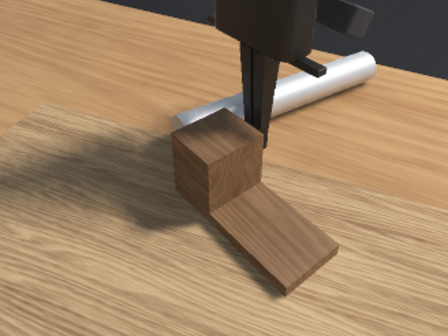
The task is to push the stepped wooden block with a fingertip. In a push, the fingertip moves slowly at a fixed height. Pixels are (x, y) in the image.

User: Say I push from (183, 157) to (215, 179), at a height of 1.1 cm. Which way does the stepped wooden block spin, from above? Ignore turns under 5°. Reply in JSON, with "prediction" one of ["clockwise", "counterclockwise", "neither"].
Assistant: {"prediction": "neither"}
